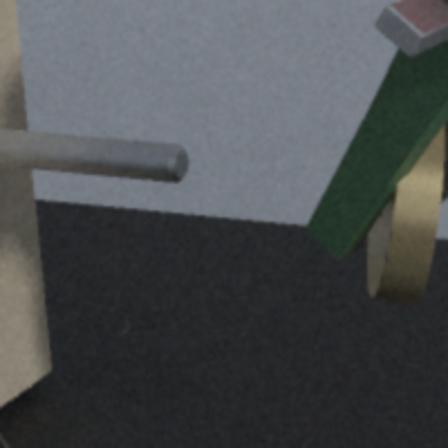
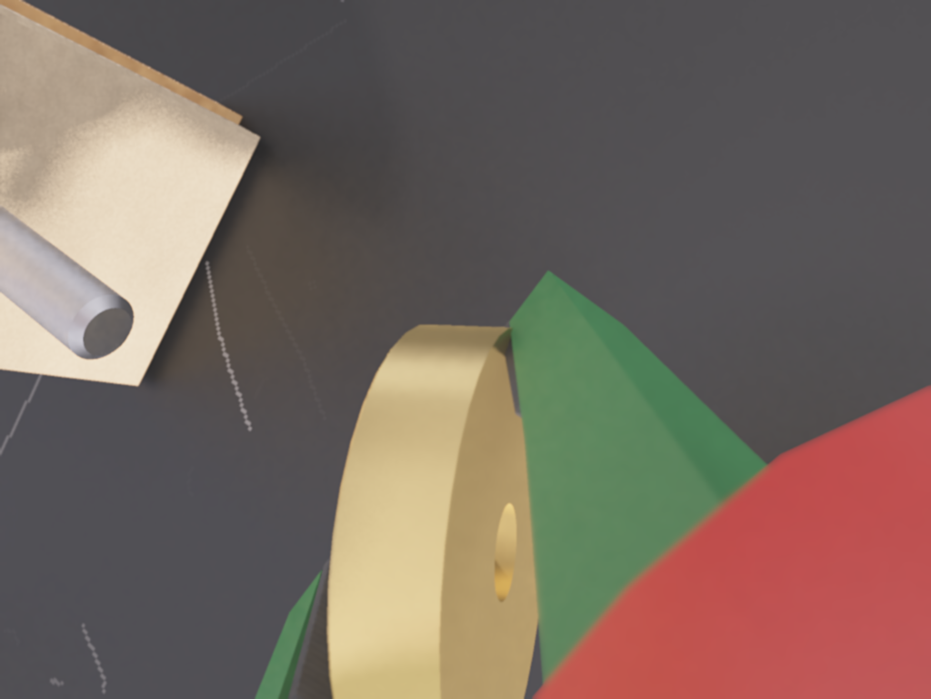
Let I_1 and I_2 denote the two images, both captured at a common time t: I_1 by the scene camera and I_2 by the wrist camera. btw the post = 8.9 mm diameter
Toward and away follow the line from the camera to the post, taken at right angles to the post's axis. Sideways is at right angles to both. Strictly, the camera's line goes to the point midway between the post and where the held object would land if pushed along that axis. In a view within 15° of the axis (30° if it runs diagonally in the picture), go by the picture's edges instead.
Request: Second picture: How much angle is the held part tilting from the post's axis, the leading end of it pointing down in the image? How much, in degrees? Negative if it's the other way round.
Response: 30

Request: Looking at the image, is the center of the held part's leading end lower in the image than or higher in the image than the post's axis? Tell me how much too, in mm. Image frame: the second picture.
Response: Higher, 2.4 mm

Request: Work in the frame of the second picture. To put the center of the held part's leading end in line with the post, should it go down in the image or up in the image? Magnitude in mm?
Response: Down, 2.4 mm

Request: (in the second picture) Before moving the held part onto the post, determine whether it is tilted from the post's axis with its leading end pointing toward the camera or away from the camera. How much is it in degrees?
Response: Toward, 2°

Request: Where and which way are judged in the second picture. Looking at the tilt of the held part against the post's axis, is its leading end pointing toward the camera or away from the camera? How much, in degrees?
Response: Toward, 2°

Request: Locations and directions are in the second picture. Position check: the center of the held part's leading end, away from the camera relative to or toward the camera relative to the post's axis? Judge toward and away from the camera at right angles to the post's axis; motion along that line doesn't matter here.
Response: Away
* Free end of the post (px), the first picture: (182, 164)
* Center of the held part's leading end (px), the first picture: (383, 196)
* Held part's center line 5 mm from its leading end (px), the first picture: (406, 199)
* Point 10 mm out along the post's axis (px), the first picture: (221, 167)
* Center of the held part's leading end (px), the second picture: (416, 543)
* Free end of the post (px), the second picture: (107, 332)
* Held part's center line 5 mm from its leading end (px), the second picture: (464, 548)
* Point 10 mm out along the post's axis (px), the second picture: (157, 371)
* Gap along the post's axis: 47.8 mm
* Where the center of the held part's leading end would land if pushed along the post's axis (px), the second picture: (134, 326)
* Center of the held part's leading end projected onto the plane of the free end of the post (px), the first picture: (186, 176)
